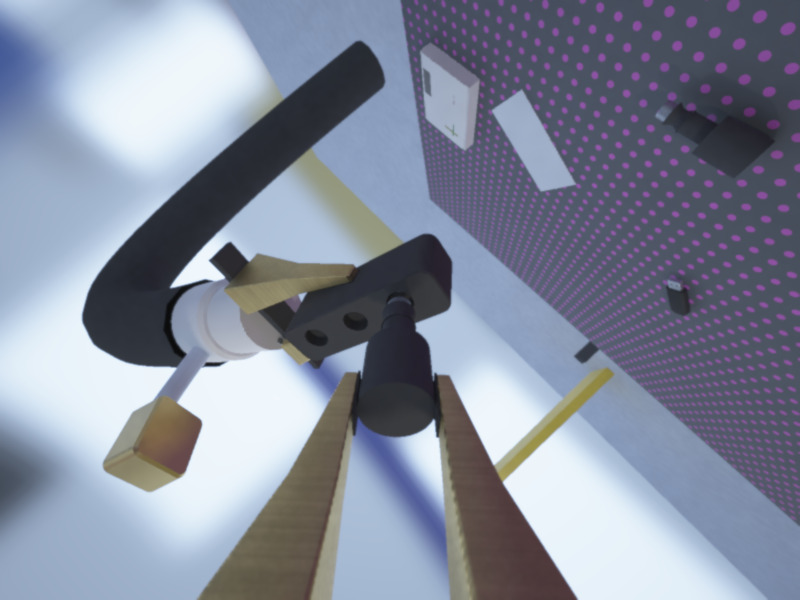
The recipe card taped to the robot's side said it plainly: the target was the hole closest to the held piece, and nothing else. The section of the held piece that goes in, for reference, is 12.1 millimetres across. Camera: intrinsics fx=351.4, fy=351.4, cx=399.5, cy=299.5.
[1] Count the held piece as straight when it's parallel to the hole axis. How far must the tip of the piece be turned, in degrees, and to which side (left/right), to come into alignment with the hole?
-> 5.3 degrees, right

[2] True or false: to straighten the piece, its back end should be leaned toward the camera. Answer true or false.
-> false

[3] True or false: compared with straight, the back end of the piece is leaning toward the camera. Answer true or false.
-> true
